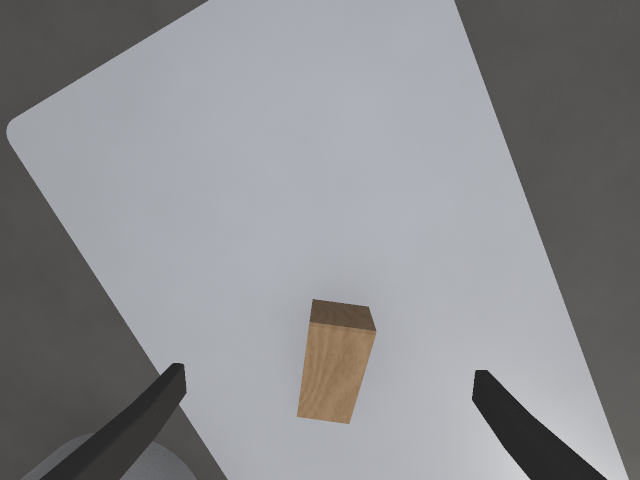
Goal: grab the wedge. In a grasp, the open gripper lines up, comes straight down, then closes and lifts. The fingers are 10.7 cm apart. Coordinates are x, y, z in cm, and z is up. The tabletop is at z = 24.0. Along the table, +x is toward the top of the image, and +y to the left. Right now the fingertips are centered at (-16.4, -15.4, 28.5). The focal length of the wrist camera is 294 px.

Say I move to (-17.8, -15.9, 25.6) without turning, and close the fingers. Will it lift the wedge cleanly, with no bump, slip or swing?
Yes.

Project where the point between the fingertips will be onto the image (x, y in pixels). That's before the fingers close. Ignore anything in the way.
(337, 367)
